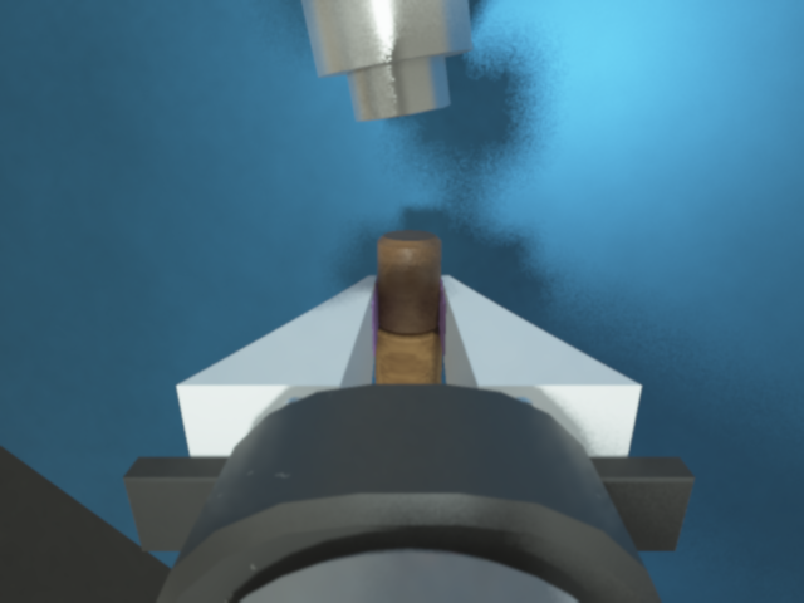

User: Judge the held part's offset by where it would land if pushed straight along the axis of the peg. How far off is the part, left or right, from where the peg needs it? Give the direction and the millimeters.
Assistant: 2 mm left
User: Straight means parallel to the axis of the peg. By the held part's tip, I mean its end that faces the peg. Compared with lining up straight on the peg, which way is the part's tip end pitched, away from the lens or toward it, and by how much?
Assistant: Away from the lens, 4°
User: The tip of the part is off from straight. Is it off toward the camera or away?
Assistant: away
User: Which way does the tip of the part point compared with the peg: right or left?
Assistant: Right
